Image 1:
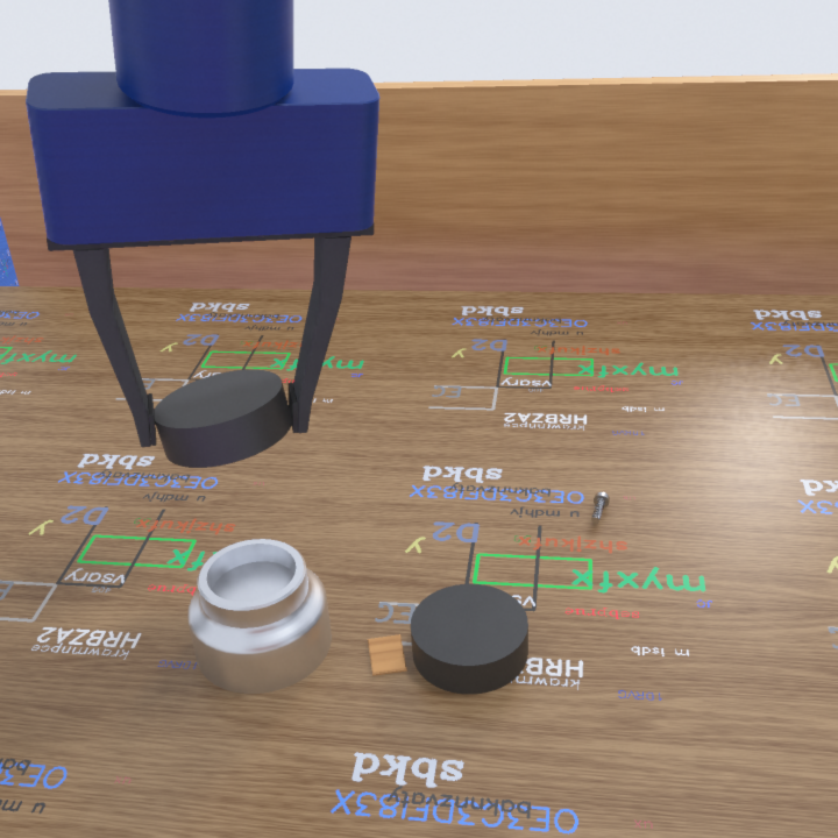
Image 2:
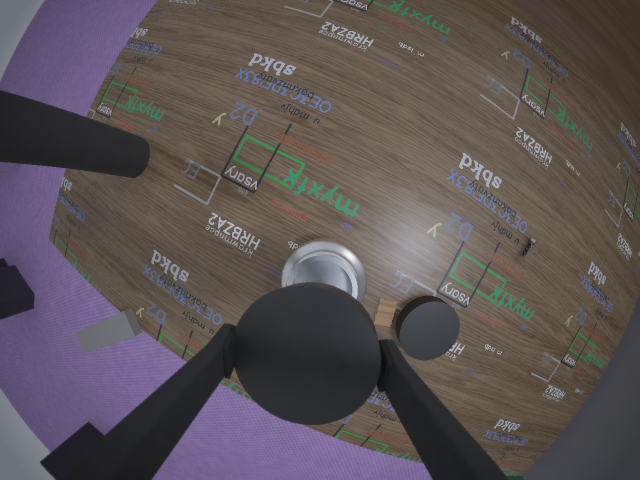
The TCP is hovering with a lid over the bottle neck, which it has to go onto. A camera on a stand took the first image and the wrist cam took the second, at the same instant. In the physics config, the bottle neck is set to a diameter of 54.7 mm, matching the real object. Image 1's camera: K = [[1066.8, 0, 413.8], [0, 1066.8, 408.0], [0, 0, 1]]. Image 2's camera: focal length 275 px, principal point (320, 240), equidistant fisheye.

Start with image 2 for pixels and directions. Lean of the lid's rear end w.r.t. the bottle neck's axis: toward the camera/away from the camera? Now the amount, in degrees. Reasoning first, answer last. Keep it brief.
Leading end at (311, 346)
10 mm back along its center line: (307, 353)
If it were straight, that would be at (309, 357)
The difference has a component of 2.6 px toward the camera
At about 2.05 px/mm, that's 2.6 / 2.05 = 1.3 mm
Its rear end leans asin(1.3 / 10) = 7° that way, so its leading end points away from the camera
=> Toward, 7 degrees
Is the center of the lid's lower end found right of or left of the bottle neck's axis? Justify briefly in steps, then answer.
Leading end at (311, 346), bottle neck at (322, 290)
Gap along the axis ≈ 83.9 mm
Pushed straight on, it lands at (322, 296)
Its miss has a component of 1.5 px right
Scale that way ≈ 1.35 px/mm
Offset = 1.5 / 1.35 = 1.1 mm
=> Right
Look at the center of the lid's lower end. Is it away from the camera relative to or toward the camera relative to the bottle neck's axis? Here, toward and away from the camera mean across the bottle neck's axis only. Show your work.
Image 2: leading end at (311, 346), bottle neck at (322, 290)
Image 1: leading end at (229, 435), bottle neck at (251, 571)
Let g be the gap along the axis, d the offset away from image 2's camera, and s the offset to the right in image 2
s ≈ 1.1 mm
In image 2 it looks 26.1 mm out along the axis: 0.26 g + 0.96 d - 0.01 s = 26.1
In image 1 it looks 62.6 mm out along the axis: 0.78 g - 0.63 d - 0.06 s = 62.6
Solving: g = 83.9 mm, d = 4.5 mm
=> Away
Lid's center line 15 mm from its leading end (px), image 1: (220, 406)
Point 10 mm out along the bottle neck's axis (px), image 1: (248, 556)
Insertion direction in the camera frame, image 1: [0.06, 0.85, 0.52]
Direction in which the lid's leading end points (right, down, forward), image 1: [0.19, 0.89, 0.41]
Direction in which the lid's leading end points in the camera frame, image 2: [0.15, 0.07, 0.99]
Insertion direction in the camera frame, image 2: [0.07, -0.08, 0.99]
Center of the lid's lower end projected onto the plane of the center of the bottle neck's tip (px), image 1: (253, 576)
